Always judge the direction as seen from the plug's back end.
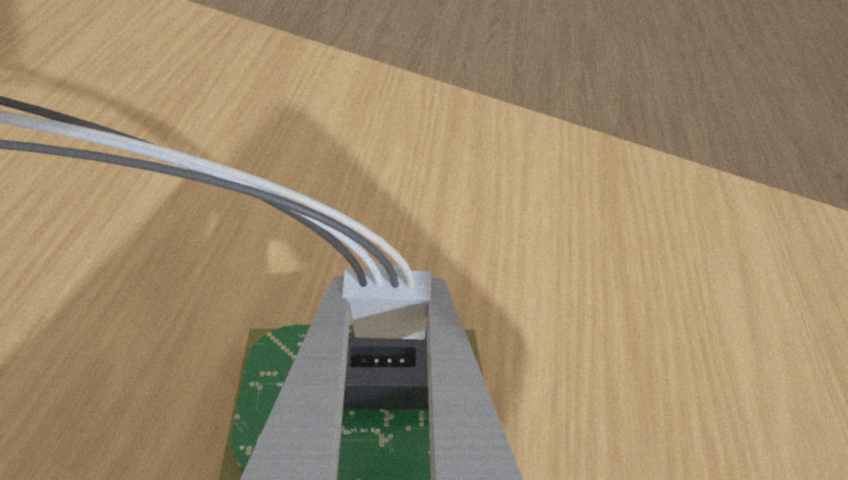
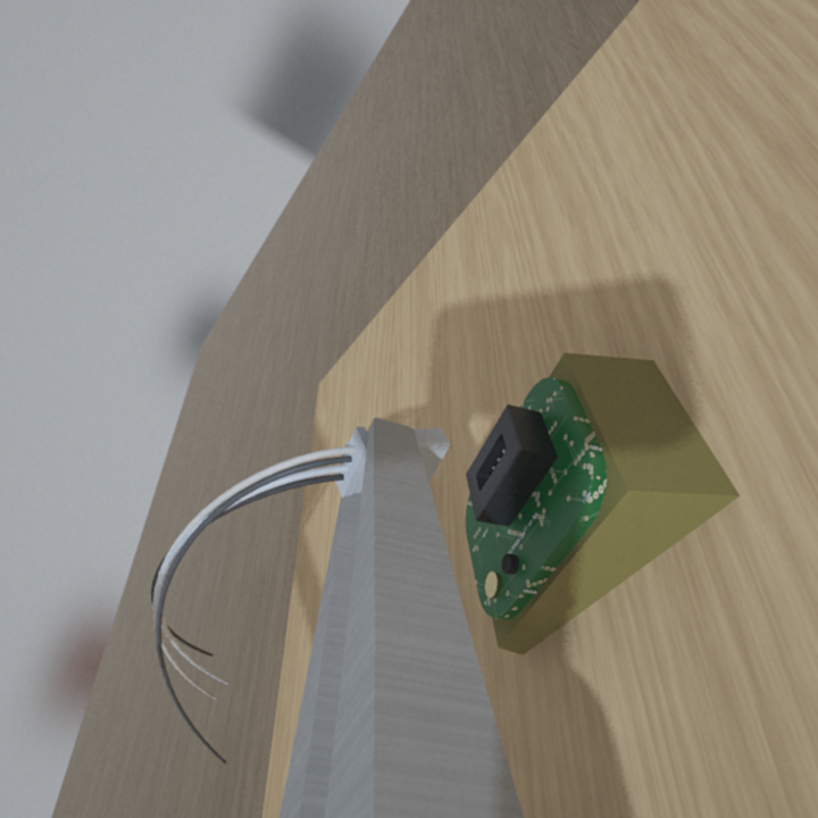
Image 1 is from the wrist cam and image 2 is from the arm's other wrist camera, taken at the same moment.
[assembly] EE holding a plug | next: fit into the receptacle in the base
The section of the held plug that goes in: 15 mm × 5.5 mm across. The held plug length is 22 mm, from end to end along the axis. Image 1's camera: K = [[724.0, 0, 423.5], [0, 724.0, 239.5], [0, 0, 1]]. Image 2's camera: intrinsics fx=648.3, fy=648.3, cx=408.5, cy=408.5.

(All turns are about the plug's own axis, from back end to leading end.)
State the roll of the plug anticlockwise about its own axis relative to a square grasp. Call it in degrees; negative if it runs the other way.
-2
